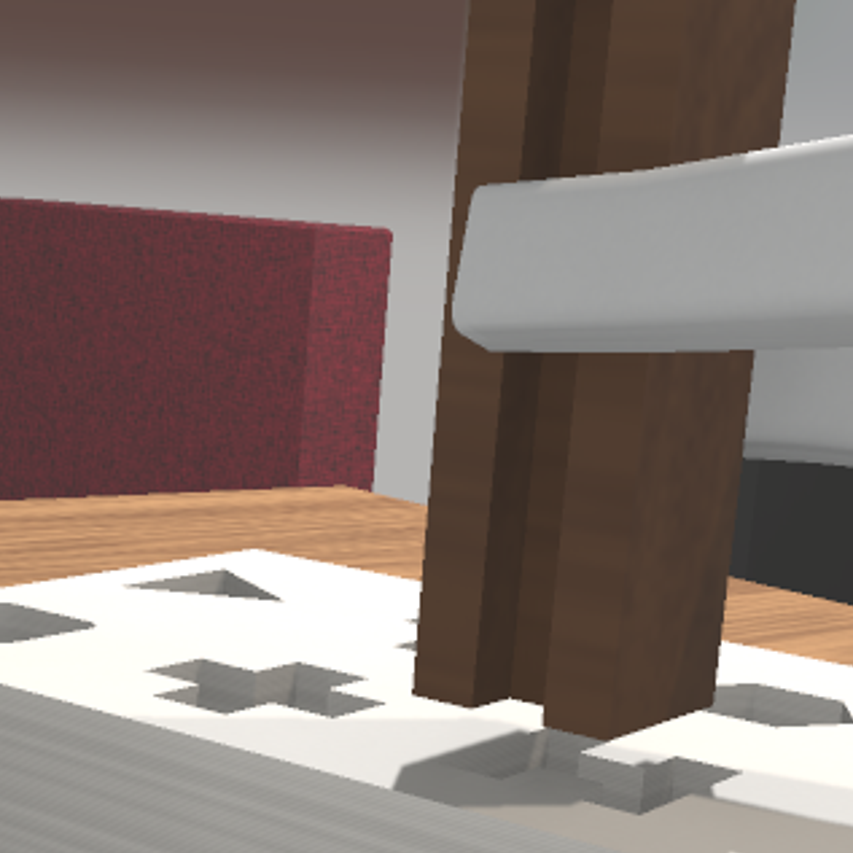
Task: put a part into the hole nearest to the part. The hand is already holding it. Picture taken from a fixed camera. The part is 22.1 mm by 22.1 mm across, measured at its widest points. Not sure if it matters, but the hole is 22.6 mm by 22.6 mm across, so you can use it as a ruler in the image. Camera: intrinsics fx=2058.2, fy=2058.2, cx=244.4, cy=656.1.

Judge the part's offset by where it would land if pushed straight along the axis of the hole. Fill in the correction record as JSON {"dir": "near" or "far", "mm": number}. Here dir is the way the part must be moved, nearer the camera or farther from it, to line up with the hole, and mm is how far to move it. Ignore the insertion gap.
{"dir": "near", "mm": 2}
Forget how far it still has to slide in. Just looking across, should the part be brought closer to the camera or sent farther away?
closer
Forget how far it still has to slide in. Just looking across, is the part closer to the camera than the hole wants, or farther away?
farther away
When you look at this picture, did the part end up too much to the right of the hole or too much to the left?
left
